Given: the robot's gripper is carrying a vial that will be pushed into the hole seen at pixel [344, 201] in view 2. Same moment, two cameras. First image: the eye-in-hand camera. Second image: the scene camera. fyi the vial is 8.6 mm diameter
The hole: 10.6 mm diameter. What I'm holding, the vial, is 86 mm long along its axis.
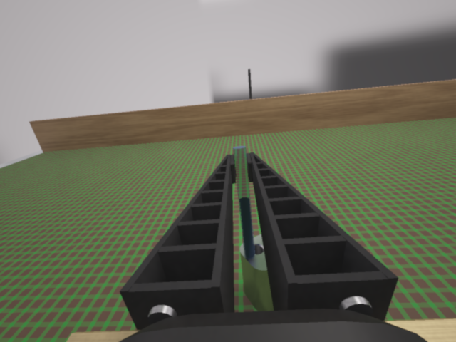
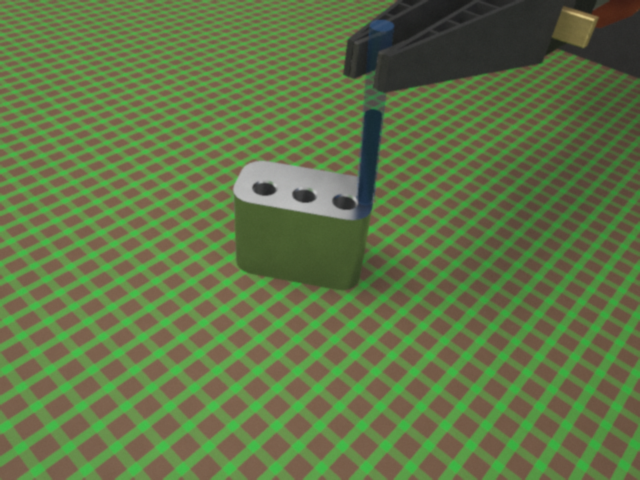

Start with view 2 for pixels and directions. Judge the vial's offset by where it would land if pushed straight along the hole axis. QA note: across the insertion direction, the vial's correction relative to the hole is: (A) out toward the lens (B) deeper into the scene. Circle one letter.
A

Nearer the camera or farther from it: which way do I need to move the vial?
Nearer the camera.

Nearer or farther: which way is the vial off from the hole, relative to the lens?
Farther

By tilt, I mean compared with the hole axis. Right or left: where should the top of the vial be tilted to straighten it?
right

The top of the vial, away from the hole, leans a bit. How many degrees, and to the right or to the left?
3° to the left

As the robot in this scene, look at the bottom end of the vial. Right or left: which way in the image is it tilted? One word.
right

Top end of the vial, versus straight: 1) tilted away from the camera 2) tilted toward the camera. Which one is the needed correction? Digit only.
1

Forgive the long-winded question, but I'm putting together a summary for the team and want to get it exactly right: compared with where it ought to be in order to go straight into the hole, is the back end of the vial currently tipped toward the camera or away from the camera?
Toward

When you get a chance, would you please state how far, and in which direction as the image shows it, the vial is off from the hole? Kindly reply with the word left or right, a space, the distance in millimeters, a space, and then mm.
right 9.2 mm

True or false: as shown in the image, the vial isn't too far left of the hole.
True
